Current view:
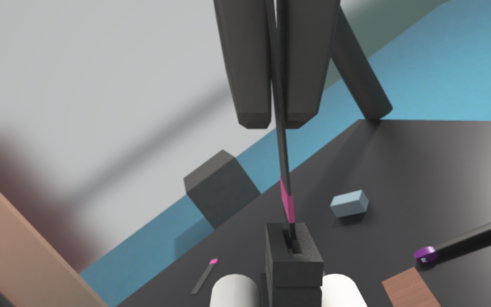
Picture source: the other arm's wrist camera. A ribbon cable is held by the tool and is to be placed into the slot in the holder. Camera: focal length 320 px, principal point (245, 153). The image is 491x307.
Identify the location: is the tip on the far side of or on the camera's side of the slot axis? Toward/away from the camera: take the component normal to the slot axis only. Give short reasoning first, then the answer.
Tip at (289, 226), slot at (290, 239)
Gap along the axis ≈ 2.0 mm
Pushed straight in, it lands at (289, 234)
Its miss has a component of 5.0 px away from the camera
Scale that way ≈ 1.9 px/mm
Offset = 5.0 / 1.9 = 2.6 mm
Answer: far side
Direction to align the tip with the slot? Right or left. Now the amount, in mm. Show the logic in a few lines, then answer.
Tip at (289, 226), slot at (290, 239)
Gap along the axis ≈ 2.0 mm
Pushed straight in, it lands at (289, 234)
Its miss has a component of 1.6 px left
Scale that way ≈ 4.63 px/mm
Offset = 1.6 / 4.63 = 0.3 mm
Answer: 0.3 mm right
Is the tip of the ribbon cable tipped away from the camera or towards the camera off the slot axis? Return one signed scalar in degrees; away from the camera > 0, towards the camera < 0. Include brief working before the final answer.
If it were straight, the ribbon cable would be seen about 68° from end-on
It's seen about 58° from end-on
Its rear end leans 68 - 58 = 10° towards the camera, so its tip points away from the camera
Answer: 10
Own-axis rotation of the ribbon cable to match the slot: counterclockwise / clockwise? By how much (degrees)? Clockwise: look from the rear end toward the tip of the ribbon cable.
1° clockwise
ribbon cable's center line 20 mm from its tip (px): (281, 139)
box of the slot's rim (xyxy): [281, 228, 301, 252]
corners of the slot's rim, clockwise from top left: (281, 228), (292, 228), (301, 252), (288, 252)
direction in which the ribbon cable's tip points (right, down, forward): [0.12, 0.94, 0.31]
